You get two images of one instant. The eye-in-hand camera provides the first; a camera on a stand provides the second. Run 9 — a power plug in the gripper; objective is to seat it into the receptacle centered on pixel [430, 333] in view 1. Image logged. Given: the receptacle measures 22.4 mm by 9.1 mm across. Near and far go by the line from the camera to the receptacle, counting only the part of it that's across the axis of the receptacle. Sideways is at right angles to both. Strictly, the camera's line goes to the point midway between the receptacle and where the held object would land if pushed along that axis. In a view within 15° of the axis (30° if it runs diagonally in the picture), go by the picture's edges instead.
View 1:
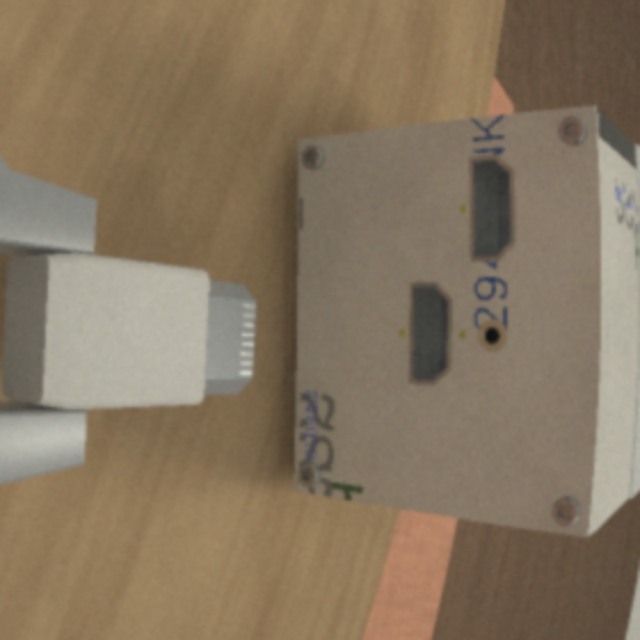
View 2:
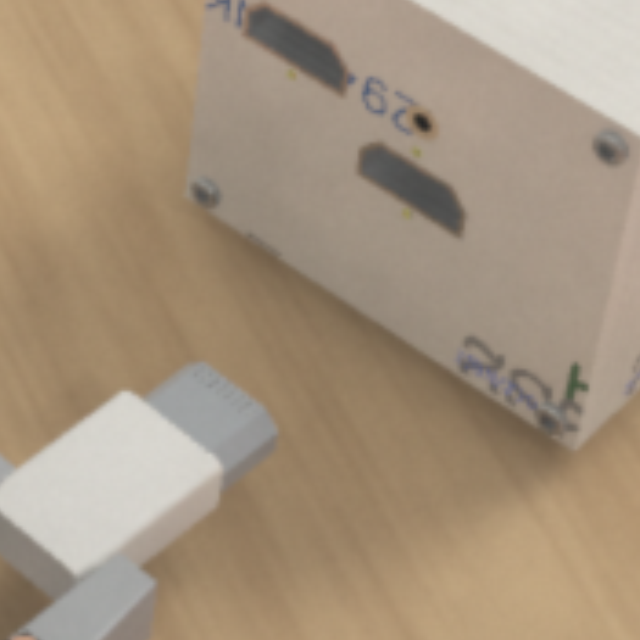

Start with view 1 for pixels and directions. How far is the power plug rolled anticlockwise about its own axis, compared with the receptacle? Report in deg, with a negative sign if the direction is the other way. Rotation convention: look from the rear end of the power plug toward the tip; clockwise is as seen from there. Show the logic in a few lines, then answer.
Across its tip, its midline runs from (235, 393) to (240, 284)
Matched to the receptacle, that would run from (235, 393) to (240, 284)
So it's rolled about 0°
Answer: 0

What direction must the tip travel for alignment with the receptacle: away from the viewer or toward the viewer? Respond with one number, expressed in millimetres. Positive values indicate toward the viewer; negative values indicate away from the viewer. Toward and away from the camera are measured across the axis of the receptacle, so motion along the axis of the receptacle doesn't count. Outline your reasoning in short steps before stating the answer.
View 1: tip at (238, 339), receptacle at (430, 333)
View 2: tip at (233, 400), receptacle at (411, 185)
Let g be the gap along the axis, d the offset away from view 1's camera, and s the offset downward in view 1
s ≈ -0.4 mm
In view 1 it looks 37.9 mm out along the axis: 0.43 g + 0.9 d = 37.9
In view 2 it looks 49.0 mm out along the axis: 0.79 g + 0.53 d - 0.32 s = 49.0
Solving: g = 49.5 mm, d = 18.5 mm
Answer: 18.5

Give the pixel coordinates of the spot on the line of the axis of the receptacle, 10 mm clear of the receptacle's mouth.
(411, 334)

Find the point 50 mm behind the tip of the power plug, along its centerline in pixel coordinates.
(32, 329)

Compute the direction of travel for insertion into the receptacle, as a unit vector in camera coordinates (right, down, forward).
[0.67, -0.02, 0.74]

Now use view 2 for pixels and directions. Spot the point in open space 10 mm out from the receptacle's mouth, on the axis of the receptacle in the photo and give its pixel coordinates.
(378, 212)

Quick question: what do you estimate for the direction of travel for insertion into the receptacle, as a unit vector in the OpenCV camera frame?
[0.67, -0.48, 0.57]

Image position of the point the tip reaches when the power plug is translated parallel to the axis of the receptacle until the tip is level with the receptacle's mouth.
(403, 255)

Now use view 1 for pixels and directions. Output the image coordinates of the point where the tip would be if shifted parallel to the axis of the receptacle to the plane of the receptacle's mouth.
(365, 334)
